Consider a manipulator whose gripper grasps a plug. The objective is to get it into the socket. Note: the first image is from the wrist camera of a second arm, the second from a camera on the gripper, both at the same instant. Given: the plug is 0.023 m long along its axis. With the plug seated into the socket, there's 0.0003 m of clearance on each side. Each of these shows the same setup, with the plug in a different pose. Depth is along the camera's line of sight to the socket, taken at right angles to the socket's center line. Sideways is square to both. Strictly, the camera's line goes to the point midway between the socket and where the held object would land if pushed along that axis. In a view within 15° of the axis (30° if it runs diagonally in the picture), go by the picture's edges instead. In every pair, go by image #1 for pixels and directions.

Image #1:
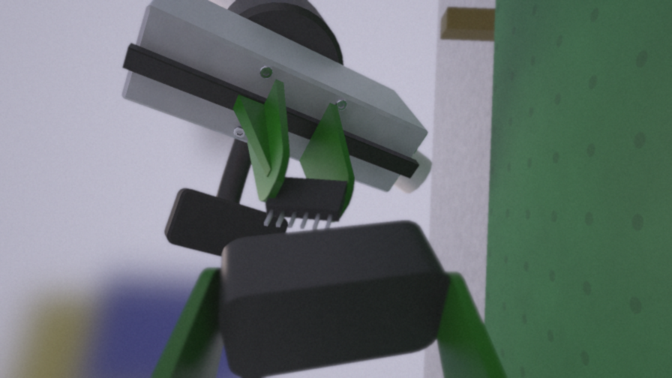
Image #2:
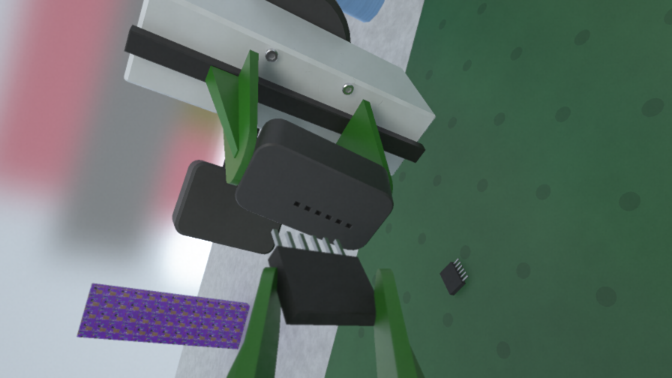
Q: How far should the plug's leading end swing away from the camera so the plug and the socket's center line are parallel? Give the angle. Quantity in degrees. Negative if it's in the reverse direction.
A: 5
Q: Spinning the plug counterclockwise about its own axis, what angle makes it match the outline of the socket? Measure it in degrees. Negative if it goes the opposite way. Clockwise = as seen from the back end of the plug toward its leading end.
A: 2
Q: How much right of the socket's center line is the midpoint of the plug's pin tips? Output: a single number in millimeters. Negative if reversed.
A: -10.3
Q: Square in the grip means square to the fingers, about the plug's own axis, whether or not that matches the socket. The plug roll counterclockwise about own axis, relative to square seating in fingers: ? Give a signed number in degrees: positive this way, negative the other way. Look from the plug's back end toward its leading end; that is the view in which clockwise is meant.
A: -31
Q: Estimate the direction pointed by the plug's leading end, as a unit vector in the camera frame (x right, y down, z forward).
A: [-0.17, 0.53, -0.83]

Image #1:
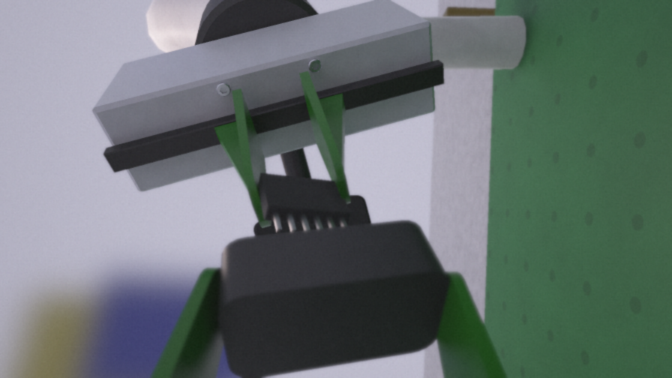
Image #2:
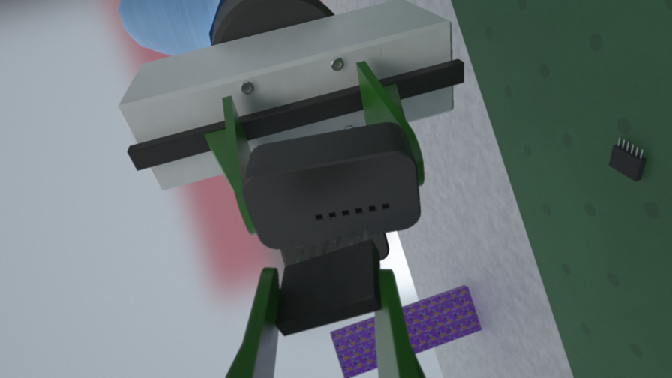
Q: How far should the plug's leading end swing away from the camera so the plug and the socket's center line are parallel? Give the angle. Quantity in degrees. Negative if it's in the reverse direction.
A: 1
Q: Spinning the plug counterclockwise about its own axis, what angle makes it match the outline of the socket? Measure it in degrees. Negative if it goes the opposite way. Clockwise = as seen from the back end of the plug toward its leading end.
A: -15
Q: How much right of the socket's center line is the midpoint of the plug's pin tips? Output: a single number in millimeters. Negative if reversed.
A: -5.4
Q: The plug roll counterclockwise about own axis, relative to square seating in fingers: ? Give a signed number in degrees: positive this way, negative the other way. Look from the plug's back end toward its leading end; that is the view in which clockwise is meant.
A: 27
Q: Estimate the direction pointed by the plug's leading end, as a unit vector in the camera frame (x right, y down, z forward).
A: [0.26, 0.53, -0.81]

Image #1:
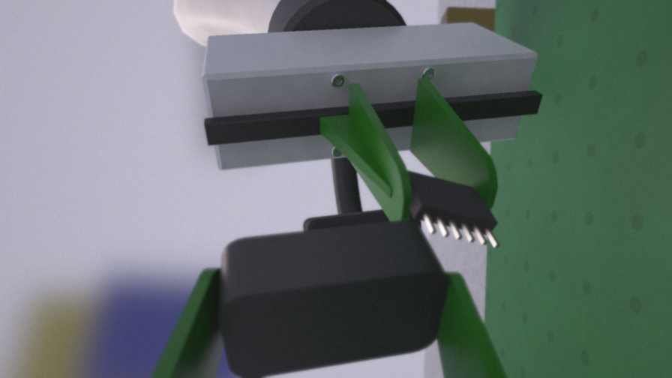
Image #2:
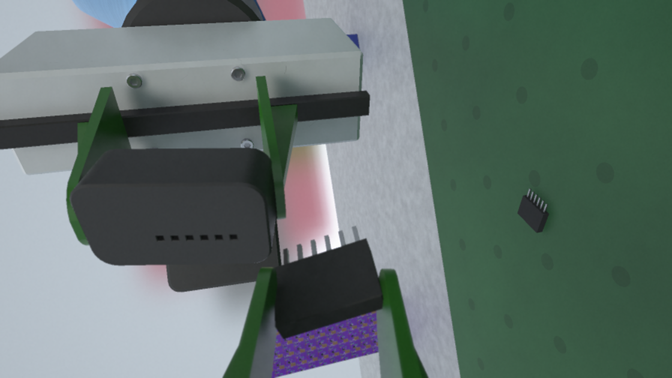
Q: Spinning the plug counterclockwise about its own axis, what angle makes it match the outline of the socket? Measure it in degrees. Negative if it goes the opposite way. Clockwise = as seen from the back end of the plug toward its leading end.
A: -18
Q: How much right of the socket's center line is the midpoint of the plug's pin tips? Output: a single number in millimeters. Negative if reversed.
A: 26.8
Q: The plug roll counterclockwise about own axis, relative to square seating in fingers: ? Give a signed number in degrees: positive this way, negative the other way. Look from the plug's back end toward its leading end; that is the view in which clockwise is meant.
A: 19
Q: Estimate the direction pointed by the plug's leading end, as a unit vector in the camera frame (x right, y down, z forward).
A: [0.09, 0.57, -0.82]
